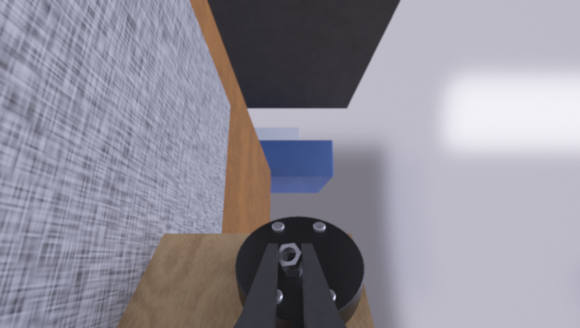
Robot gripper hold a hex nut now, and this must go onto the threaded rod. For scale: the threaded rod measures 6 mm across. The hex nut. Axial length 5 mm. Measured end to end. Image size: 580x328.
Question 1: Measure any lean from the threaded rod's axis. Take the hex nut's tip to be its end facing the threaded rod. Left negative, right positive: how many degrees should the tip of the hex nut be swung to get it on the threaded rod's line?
-13°

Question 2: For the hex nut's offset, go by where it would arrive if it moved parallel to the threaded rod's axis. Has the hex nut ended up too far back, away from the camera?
No

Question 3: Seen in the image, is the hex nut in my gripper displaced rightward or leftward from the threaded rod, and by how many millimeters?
Leftward, 1 mm

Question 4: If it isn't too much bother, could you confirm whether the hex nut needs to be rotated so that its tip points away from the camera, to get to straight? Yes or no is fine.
No

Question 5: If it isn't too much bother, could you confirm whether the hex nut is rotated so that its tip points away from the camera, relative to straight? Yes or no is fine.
Yes
